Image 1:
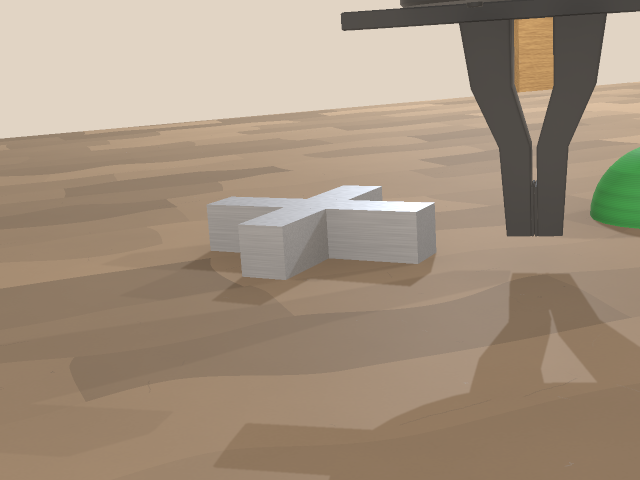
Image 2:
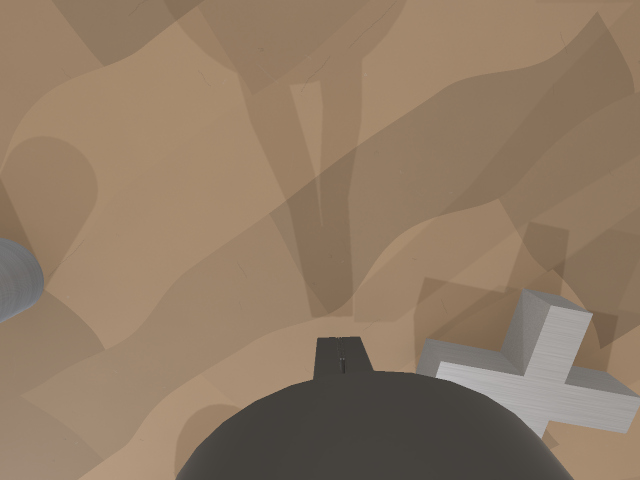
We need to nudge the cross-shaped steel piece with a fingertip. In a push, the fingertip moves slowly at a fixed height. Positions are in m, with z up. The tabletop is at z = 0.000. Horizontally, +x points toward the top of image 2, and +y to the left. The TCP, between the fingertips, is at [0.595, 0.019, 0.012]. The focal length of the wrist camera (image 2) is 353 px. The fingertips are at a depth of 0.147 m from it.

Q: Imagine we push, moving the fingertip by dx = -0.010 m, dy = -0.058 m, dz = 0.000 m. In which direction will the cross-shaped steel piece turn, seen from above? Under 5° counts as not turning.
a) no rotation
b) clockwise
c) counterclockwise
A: a

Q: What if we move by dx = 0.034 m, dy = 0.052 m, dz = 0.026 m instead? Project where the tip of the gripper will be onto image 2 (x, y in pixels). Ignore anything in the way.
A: [182, 301]

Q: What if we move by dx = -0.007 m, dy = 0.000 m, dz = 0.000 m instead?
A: [338, 368]
